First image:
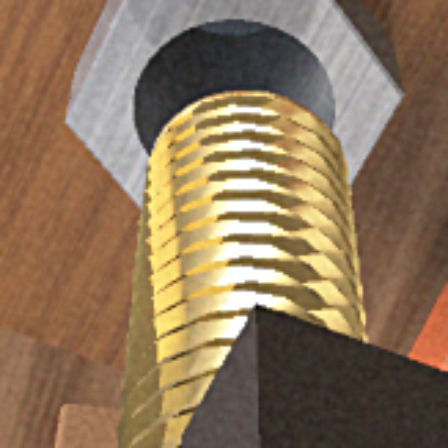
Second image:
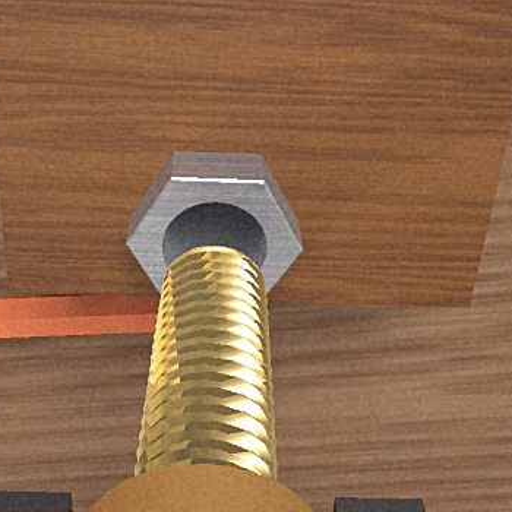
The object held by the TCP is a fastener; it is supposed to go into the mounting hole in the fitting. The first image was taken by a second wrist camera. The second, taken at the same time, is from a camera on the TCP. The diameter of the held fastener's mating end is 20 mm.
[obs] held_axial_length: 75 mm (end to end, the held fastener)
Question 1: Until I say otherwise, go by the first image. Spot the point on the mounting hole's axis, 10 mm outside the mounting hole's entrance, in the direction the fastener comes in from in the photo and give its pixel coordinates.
(234, 160)
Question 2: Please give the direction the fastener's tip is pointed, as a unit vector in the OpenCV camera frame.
[0.01, -0.46, 0.89]
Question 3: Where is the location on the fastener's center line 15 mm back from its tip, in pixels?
(246, 264)
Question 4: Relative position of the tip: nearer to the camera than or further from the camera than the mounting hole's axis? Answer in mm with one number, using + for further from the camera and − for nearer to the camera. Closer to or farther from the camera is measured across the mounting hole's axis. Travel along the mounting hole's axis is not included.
0.6
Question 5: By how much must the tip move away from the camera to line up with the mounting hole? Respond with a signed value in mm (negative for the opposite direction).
-0.6
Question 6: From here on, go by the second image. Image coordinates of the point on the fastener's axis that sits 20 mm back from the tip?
(211, 358)
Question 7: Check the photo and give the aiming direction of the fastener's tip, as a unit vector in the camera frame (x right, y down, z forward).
[0.02, -0.44, 0.90]
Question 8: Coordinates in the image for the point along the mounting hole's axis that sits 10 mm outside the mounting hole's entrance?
(214, 276)
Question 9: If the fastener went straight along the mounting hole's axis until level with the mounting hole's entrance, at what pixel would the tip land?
(214, 253)
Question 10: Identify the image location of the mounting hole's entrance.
(214, 248)
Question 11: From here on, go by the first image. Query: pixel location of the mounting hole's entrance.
(234, 110)
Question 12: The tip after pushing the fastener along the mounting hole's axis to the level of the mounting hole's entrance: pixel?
(245, 115)
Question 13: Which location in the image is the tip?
(246, 172)
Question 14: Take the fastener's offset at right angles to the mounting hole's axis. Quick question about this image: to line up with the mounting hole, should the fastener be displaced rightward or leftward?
It should be displaced leftward.
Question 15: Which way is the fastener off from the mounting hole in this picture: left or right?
right
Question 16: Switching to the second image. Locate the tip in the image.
(214, 286)
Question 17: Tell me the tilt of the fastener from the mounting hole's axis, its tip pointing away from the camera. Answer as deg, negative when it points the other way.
0
